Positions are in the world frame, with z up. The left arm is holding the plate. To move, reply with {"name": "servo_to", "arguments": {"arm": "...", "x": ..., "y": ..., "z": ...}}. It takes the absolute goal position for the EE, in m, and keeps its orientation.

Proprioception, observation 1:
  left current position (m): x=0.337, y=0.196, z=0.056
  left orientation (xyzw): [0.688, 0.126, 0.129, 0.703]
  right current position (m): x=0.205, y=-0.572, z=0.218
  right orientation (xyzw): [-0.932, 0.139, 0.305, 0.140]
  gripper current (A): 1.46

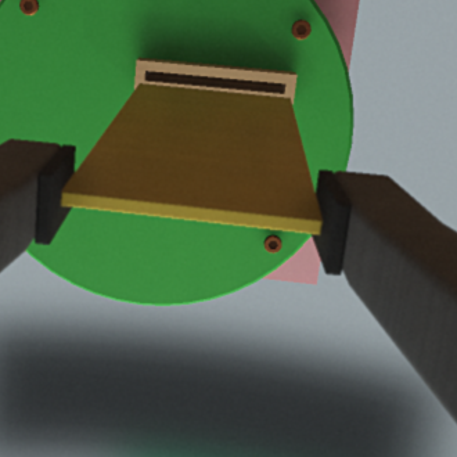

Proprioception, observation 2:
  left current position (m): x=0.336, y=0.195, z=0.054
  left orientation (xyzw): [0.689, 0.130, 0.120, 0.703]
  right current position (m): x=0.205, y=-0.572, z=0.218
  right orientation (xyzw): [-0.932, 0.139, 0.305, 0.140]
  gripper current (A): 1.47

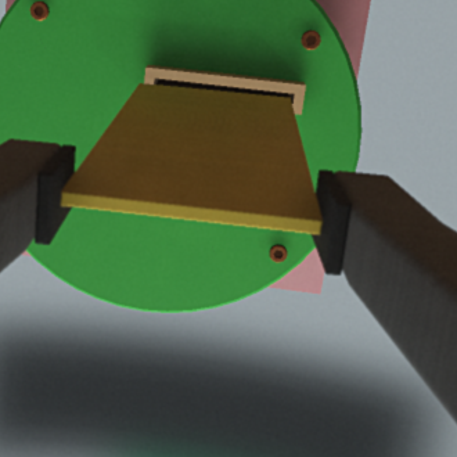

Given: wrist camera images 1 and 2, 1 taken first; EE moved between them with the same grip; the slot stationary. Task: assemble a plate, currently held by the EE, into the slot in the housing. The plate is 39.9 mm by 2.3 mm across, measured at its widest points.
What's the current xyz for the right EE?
x=0.205, y=-0.572, z=0.218
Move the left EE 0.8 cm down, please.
{"name": "servo_to", "arguments": {"arm": "left", "x": 0.336, "y": 0.195, "z": 0.046}}
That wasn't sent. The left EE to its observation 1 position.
{"name": "servo_to", "arguments": {"arm": "left", "x": 0.337, "y": 0.196, "z": 0.056}}
